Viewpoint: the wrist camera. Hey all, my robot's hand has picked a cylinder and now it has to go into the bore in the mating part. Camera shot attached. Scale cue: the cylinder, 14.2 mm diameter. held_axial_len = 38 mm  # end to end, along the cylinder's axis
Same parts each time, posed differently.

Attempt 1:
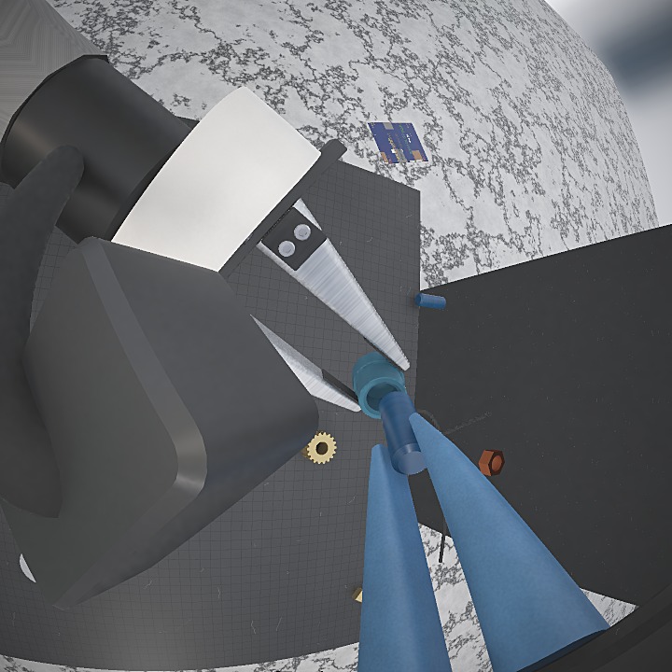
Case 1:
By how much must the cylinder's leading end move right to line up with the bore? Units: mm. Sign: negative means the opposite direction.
-4.3
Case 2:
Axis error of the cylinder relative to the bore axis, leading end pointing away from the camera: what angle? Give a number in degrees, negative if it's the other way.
0
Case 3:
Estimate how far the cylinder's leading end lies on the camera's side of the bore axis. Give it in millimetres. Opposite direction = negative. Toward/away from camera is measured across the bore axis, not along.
0.7

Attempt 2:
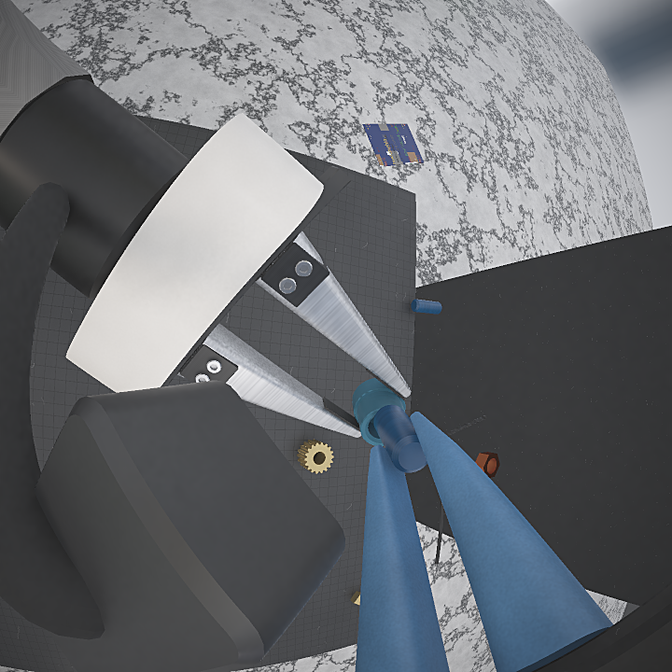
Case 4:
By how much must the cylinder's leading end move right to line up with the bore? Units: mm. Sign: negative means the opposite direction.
-2.9
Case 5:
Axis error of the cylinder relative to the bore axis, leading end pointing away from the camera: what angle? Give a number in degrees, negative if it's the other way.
15
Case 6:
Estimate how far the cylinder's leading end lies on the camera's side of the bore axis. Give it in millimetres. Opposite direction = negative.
5.2

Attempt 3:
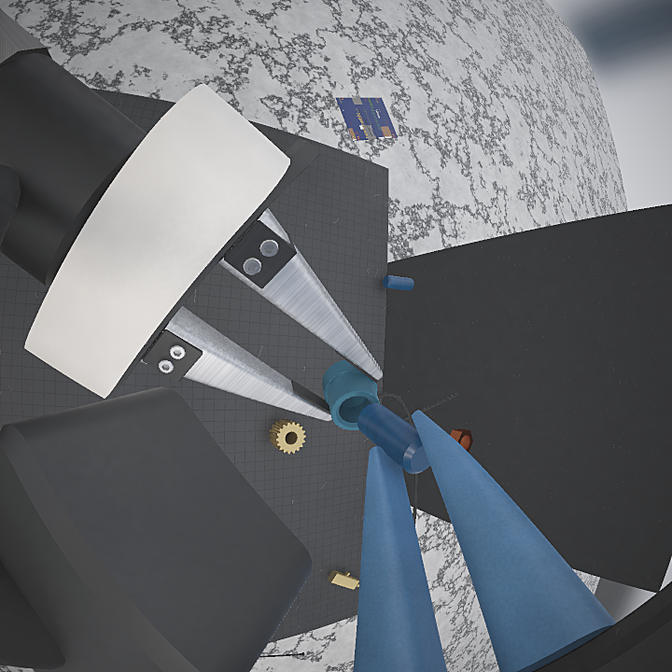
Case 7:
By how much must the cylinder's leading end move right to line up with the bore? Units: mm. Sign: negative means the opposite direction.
-5.1
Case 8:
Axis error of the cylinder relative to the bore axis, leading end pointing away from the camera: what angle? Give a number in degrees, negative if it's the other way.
10
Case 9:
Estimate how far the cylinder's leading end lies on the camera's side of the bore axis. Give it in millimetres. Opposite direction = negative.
-1.7

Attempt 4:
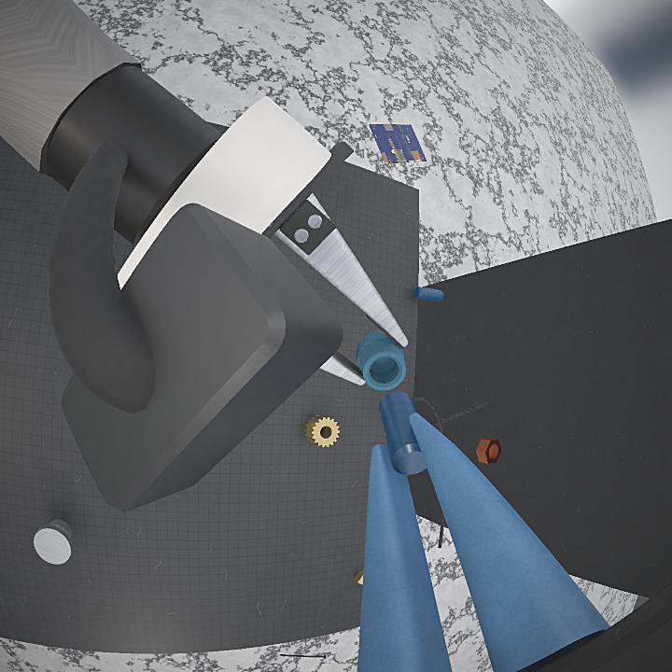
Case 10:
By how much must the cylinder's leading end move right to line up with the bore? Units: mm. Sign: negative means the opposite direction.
0.0
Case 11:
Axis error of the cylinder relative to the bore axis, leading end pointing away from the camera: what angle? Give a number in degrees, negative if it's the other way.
0
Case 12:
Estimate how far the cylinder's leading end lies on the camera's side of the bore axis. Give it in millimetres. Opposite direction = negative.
0.0

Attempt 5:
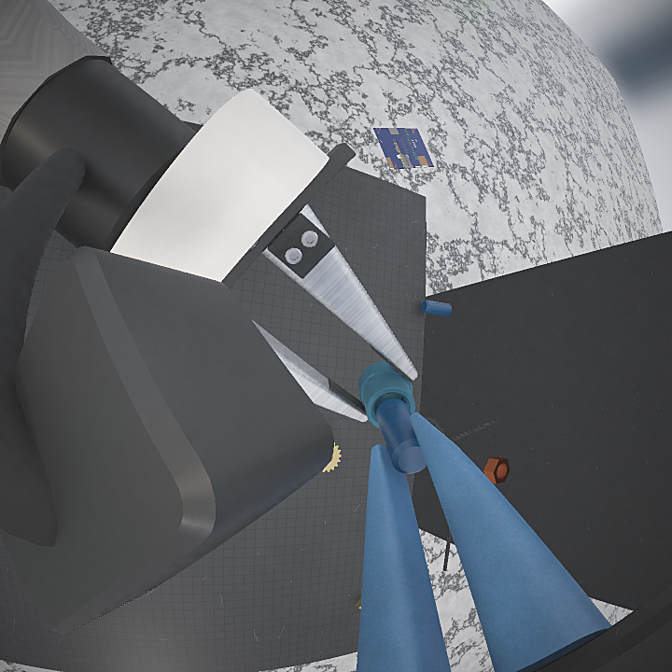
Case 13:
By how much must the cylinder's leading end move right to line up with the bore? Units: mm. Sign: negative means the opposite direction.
0.0
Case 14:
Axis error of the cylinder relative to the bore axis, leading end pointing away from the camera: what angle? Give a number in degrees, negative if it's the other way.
6
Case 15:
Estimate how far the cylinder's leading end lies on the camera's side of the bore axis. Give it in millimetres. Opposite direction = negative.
0.0

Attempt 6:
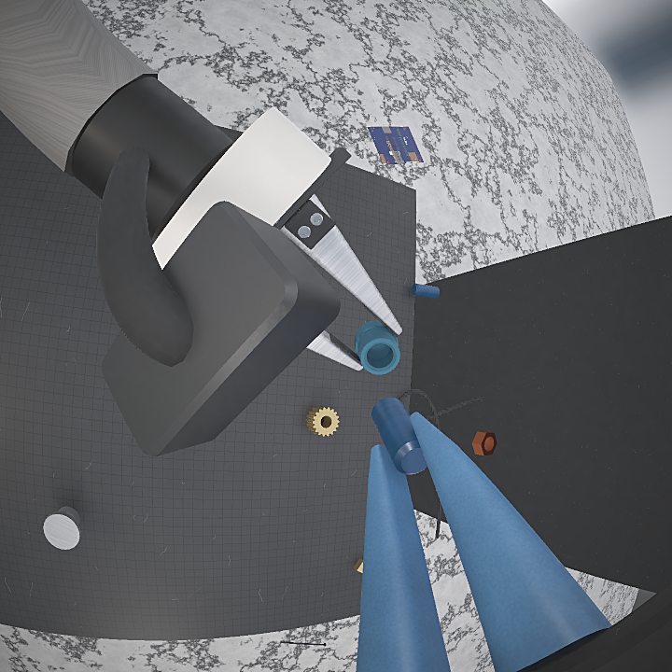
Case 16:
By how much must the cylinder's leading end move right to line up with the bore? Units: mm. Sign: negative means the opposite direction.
4.2
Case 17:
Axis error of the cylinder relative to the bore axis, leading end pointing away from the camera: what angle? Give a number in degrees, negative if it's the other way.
4
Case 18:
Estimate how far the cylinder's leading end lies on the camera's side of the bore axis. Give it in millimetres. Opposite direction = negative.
-1.7

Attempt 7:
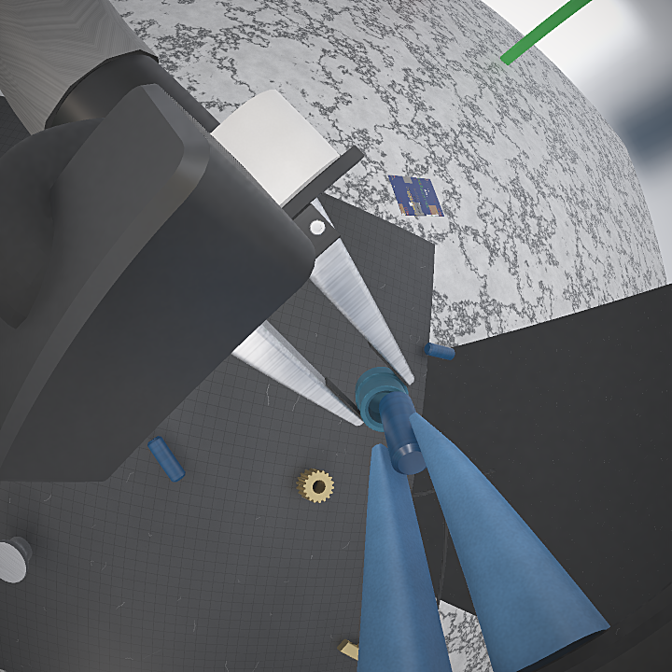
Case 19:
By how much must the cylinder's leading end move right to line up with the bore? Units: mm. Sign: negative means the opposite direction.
-4.5
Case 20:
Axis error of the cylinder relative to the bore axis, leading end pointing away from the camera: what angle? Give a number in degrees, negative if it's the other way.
-11
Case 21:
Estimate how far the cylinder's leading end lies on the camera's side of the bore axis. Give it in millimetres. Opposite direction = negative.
1.9

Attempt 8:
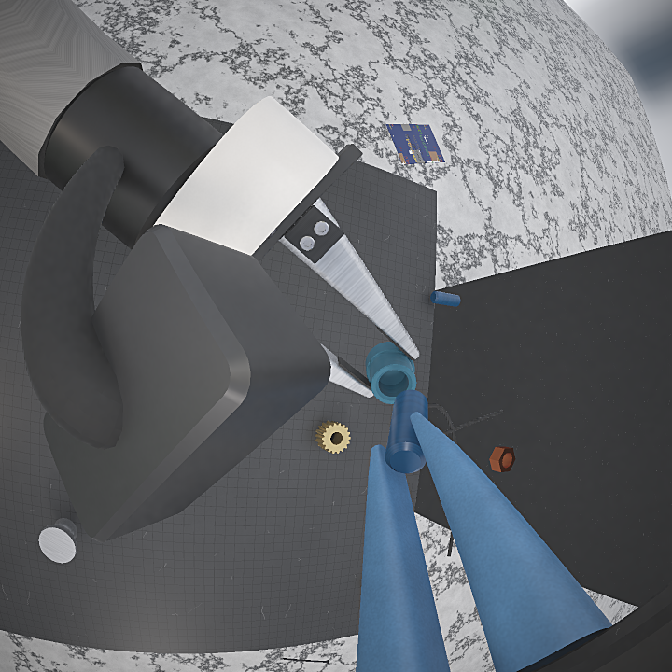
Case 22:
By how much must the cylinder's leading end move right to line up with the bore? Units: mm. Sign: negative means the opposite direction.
-5.5
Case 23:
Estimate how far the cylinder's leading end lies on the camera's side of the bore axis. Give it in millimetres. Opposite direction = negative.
1.6
